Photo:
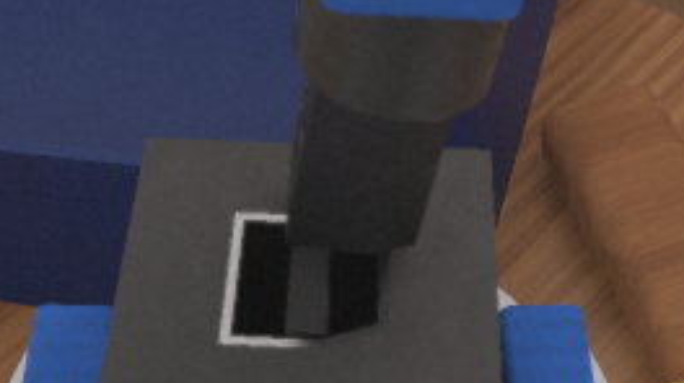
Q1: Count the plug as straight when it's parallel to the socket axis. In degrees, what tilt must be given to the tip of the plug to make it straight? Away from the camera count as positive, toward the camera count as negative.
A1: +2°
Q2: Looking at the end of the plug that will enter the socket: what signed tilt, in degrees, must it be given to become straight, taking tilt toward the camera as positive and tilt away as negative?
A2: -2°
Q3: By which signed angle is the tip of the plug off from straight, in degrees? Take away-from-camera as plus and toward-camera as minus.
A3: -2°
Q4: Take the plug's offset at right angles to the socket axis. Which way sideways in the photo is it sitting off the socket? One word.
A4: right
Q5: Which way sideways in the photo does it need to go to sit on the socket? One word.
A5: left
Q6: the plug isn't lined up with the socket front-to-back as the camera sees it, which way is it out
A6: back, away from the camera
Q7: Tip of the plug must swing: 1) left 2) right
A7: 2
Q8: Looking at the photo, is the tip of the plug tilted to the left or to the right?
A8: To the left.
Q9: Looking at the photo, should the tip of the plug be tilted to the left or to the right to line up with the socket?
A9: To the right.
